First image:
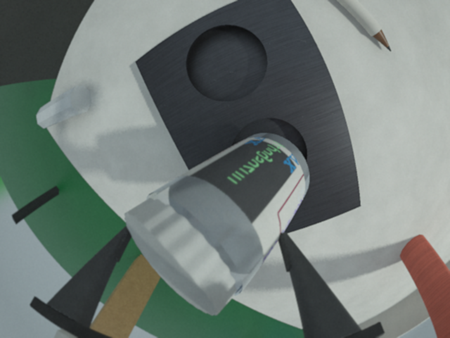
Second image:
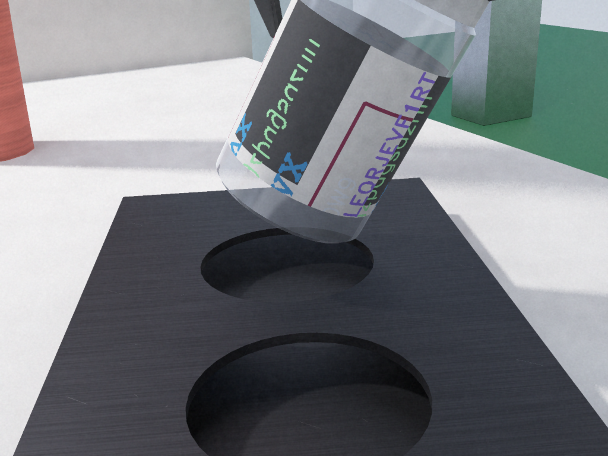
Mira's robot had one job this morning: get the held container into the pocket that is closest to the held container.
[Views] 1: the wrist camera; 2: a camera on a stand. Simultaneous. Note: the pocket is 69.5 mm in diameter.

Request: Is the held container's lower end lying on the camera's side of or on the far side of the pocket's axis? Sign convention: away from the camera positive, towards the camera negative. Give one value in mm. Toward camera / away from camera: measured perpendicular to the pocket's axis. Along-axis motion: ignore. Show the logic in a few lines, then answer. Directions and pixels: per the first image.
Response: The first image: leading end at (270, 172), pocket at (269, 157)
The second image: leading end at (287, 198), pocket at (287, 260)
Let g be the gap along the axis, d the offset away from the first image's camera, and s the offset to the right in the first image
s ≈ -0.8 mm
In the first image it looks 11.4 mm out along the axis: 0.31 g + 0.95 d + 0.01 s = 11.4
In the second image it looks 24.2 mm out along the axis: 0.9 g + 0.42 d + 0.08 s = 24.2
Solving: g = 25.2 mm, d = 3.8 mm
=> 3.8
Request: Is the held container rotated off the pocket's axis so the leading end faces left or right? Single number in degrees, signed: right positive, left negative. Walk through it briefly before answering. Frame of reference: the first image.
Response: Leading end at (270, 172)
50 mm back along its center line: (232, 208)
If it were straight, that would be at (275, 208)
The difference has a component of 43.3 px left
At about 1.82 px/mm, that's 43.3 / 1.82 = 23.8 mm
Its back end leans asin(23.8 / 50) = 28° that way, so its leading end points right
=> 28
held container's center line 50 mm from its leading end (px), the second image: (346, 86)
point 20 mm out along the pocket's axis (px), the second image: (284, 214)
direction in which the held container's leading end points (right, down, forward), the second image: [-0.44, 0.81, 0.39]
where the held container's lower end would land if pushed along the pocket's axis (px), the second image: (290, 256)
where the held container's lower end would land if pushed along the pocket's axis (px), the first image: (269, 161)
